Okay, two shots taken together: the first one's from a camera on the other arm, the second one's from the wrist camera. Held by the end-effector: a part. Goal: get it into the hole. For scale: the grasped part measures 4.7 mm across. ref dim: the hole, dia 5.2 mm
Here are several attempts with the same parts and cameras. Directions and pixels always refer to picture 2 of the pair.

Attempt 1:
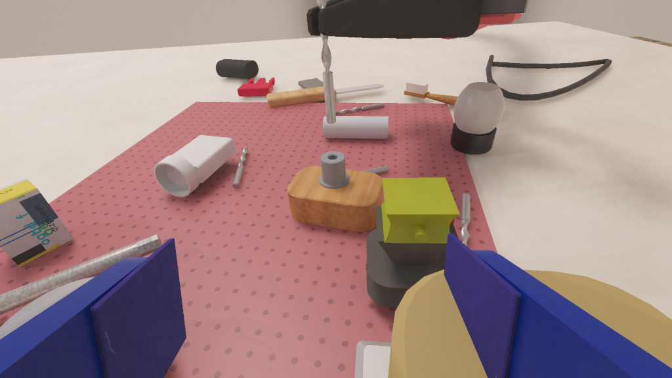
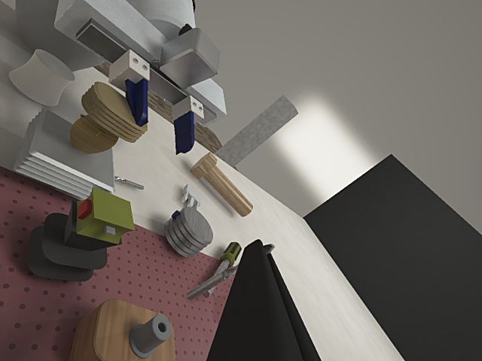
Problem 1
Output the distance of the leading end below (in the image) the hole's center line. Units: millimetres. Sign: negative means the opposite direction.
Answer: -4.6

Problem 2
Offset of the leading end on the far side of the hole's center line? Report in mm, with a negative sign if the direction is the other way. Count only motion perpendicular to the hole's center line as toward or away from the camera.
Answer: 1.1
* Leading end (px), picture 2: (189, 296)

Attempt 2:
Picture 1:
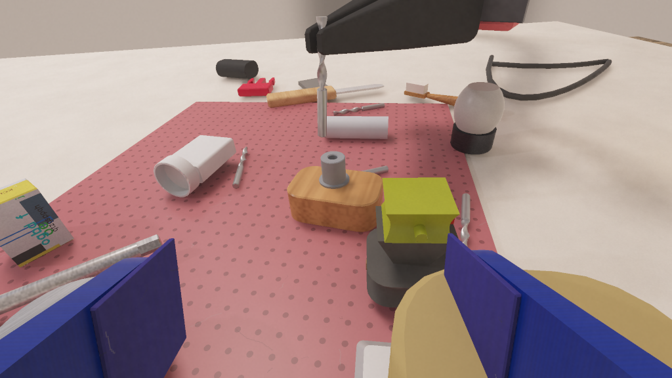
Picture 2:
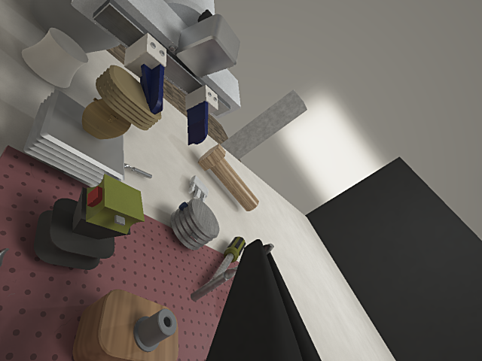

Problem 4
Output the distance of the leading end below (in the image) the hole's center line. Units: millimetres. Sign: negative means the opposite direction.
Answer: -3.8

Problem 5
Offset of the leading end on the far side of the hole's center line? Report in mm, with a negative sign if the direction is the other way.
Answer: 6.0
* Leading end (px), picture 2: (193, 297)

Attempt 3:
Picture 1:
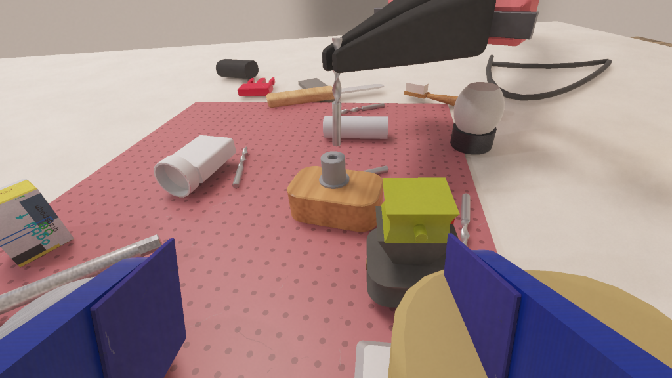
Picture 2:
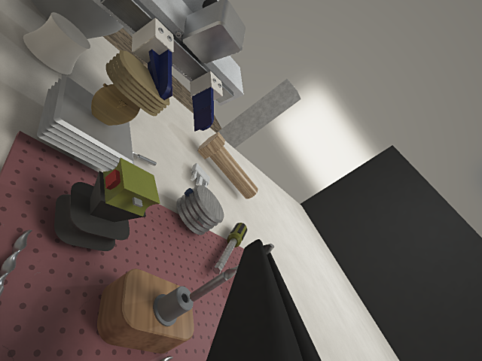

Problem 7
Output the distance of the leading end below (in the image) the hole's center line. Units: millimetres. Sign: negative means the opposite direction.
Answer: 1.9

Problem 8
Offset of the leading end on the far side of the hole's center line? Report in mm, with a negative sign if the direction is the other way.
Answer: -3.1
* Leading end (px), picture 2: (192, 297)

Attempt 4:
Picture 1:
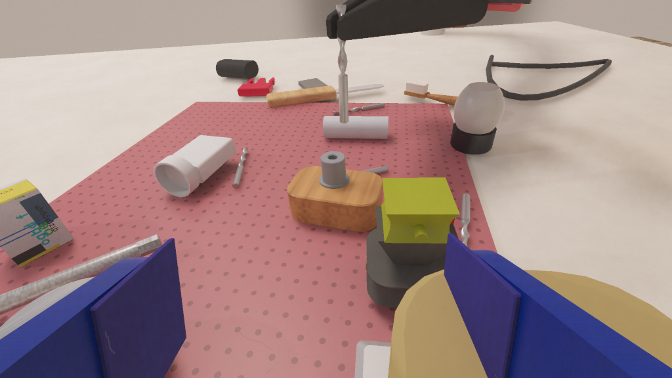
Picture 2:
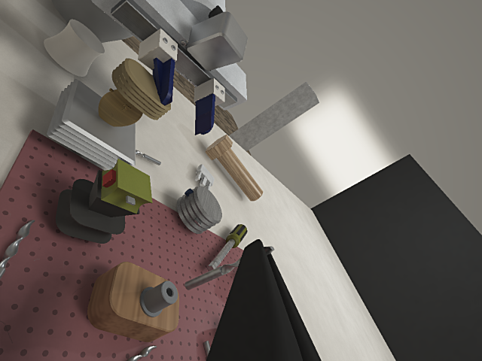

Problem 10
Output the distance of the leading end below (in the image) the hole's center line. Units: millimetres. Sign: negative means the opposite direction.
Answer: 1.8

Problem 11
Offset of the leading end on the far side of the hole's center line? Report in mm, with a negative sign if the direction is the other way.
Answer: -8.2
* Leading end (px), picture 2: (187, 286)
